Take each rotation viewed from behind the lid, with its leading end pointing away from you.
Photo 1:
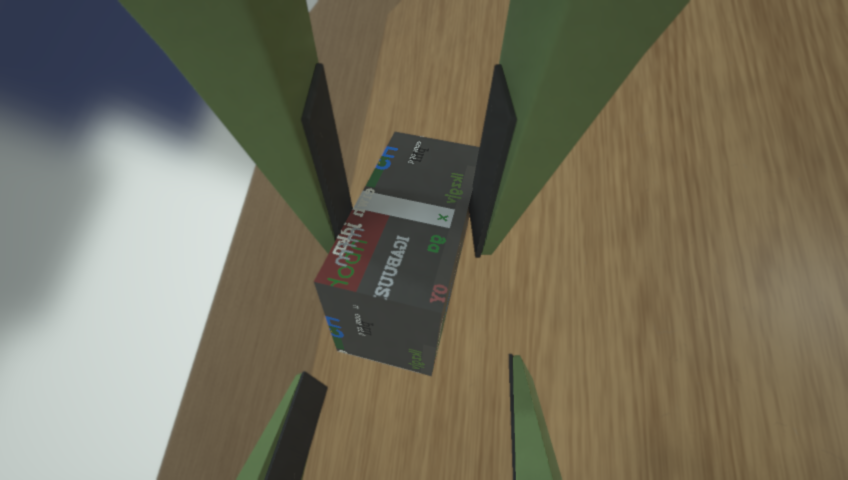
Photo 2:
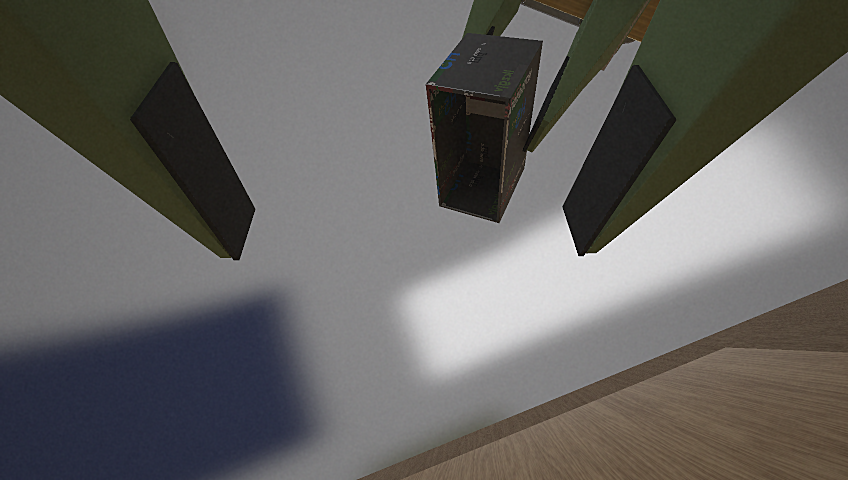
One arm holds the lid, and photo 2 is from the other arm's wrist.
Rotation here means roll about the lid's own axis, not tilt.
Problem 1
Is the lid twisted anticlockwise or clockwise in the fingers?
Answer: Clockwise

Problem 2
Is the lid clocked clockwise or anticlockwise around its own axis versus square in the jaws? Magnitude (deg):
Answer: Clockwise, 16 degrees
